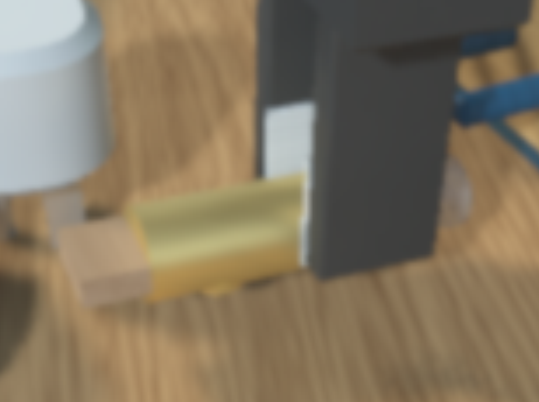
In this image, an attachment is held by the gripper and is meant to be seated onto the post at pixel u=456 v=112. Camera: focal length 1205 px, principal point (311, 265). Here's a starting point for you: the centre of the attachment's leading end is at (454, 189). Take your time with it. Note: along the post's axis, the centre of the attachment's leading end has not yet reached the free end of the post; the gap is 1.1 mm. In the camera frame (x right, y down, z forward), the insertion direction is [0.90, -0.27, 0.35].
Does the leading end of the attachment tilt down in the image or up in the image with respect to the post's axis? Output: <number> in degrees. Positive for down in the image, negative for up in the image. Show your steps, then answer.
Leading end at (454, 189)
50 mm back along its center line: (168, 247)
If it were straight, that would be at (175, 269)
The difference has a component of 23.3 px up in the image
At about 6.52 px/mm, that's 23.3 / 6.52 = 3.6 mm
Its back end leans asin(3.6 / 50) = 4° that way, so its leading end points down in the image
Final answer: +4

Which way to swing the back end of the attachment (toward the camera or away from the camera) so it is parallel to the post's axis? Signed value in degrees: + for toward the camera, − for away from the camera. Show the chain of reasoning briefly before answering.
Leading end at (454, 189)
50 mm back along its center line: (168, 247)
If it were straight, that would be at (175, 269)
The difference has a component of 1.4 px away from the camera
At about 1.64 px/mm, that's 1.4 / 1.64 = 0.9 mm
Its back end leans asin(0.9 / 50) = 1° that way, so its leading end points toward the camera
Final answer: +1

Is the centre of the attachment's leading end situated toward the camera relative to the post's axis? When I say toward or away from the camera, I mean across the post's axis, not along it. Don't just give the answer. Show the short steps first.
Leading end at (454, 189), post at (456, 112)
Gap along the axis ≈ 1.1 mm
Pushed straight on, it lands at (460, 187)
Its miss has a component of 15.5 px away from the camera
Scale that way ≈ 2.94 px/mm
Offset = 15.5 / 2.94 = 5.3 mm
Final answer: No

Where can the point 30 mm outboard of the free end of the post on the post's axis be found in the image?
(290, 156)

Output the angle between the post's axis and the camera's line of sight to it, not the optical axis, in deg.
61°

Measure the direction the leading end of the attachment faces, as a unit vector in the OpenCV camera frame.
[0.92, -0.20, 0.34]

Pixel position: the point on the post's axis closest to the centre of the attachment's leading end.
(450, 114)

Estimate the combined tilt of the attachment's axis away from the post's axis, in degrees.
4°
